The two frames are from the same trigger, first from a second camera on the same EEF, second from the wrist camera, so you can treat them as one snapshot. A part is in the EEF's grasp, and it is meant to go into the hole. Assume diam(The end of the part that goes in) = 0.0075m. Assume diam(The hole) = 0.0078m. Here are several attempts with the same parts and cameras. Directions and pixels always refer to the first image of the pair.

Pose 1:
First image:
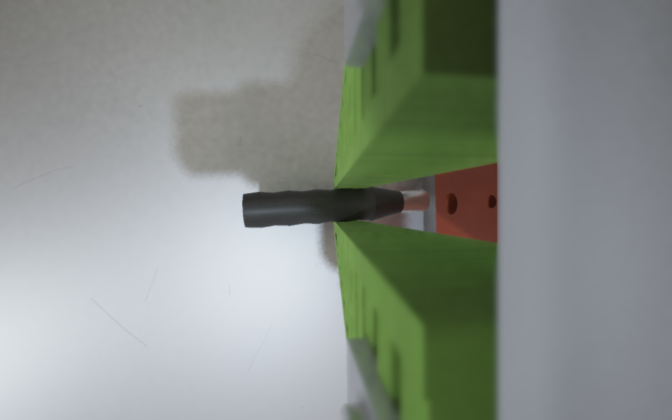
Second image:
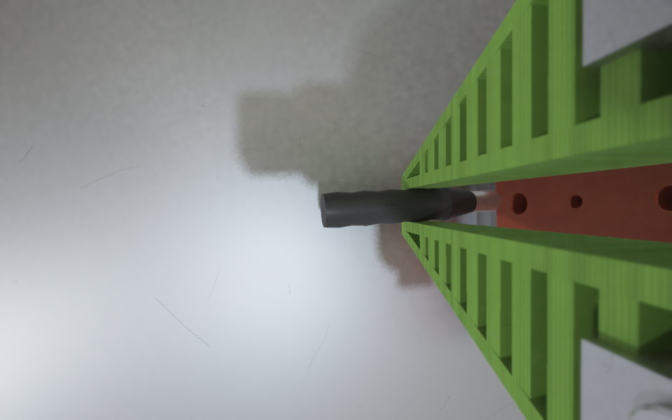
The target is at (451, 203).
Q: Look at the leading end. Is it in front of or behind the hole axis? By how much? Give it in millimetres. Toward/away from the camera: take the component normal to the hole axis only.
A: 0.3 mm in front
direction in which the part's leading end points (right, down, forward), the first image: [0.98, -0.06, 0.20]
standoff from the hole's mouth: 10.5 mm

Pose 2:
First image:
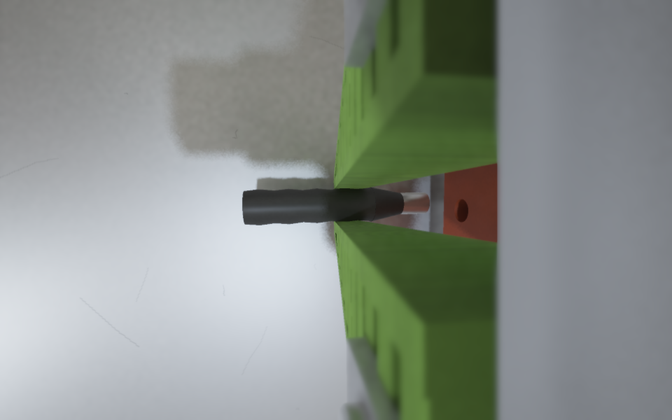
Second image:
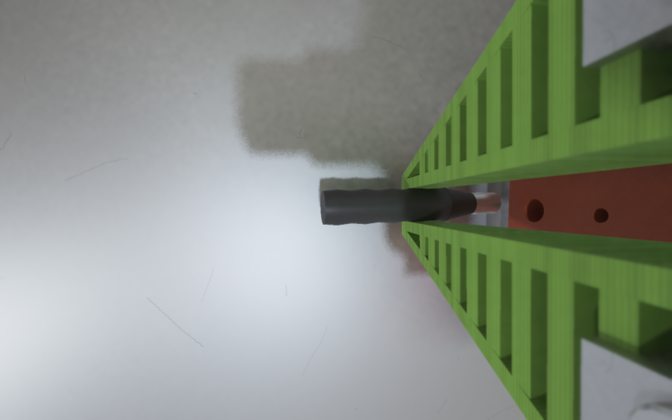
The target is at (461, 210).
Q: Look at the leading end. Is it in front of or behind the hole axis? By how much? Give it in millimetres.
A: 6.7 mm behind
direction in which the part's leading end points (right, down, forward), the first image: [0.98, -0.03, 0.19]
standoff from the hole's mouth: 9.7 mm

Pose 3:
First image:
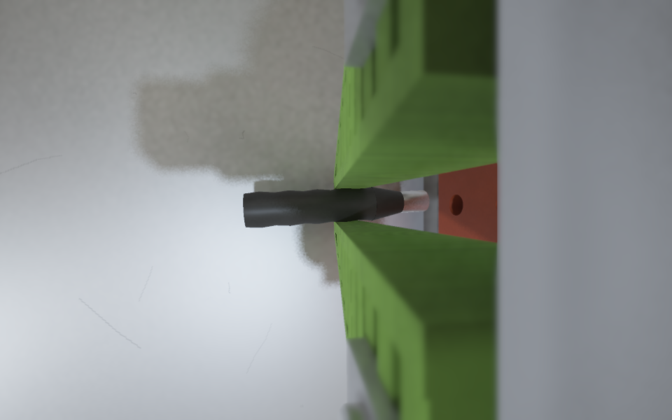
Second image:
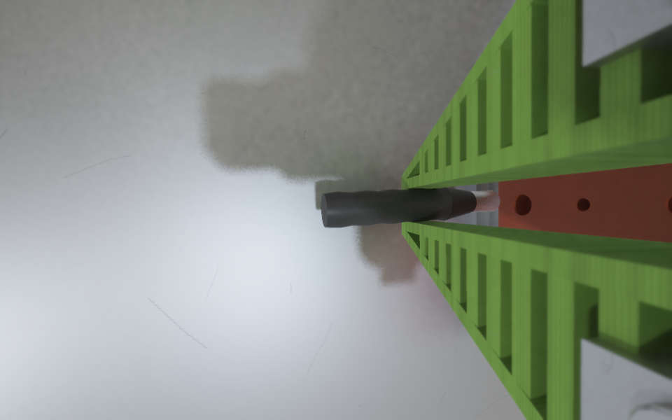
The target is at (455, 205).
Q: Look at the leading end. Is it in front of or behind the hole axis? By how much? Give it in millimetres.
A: 0.2 mm in front
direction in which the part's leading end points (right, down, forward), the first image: [0.97, -0.06, 0.22]
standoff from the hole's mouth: 13.2 mm

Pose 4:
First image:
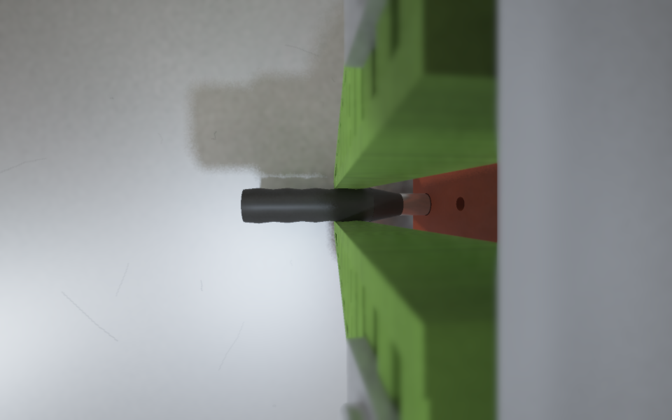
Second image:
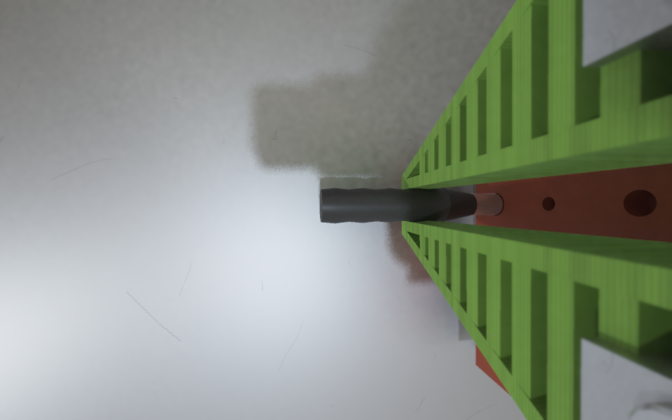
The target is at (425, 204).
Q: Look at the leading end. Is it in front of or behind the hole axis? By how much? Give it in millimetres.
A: 0.0 mm
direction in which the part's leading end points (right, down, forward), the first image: [0.99, -0.01, 0.14]
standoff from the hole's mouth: 0.2 mm

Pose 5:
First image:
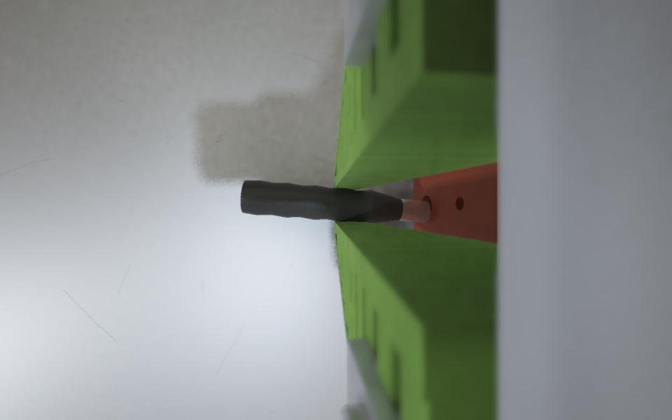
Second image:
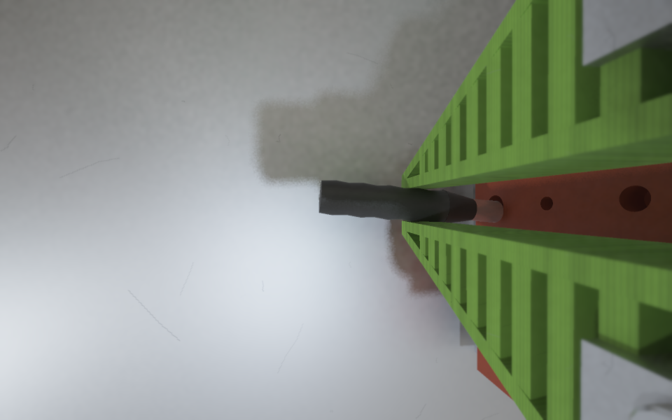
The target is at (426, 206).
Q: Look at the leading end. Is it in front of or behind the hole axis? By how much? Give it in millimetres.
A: 1.9 mm in front
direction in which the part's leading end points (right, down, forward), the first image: [0.99, 0.08, 0.11]
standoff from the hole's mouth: 1.1 mm
